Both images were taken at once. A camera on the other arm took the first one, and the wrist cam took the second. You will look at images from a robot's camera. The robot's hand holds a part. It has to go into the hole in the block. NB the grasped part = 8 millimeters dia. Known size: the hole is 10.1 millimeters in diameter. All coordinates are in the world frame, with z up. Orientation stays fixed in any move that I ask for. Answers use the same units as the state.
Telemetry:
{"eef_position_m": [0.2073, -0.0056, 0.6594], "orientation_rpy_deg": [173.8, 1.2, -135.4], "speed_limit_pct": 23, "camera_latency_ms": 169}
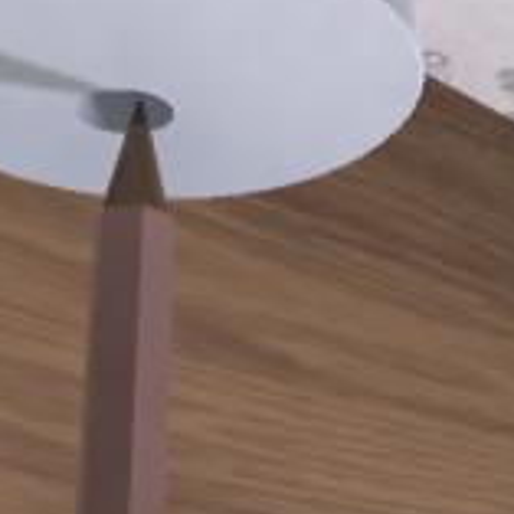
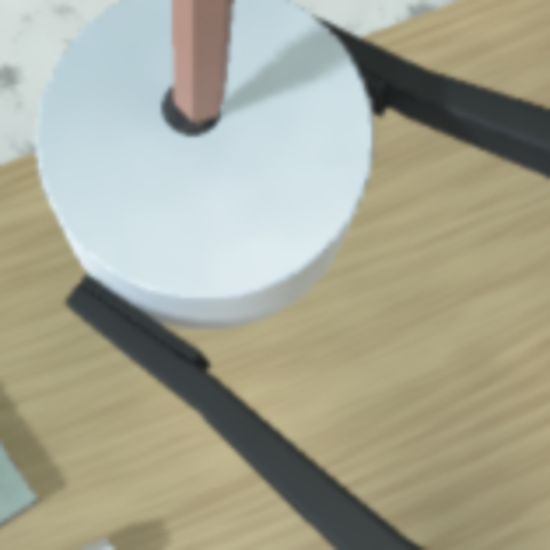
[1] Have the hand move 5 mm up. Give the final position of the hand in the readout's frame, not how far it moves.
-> [0.2073, -0.0056, 0.6644]
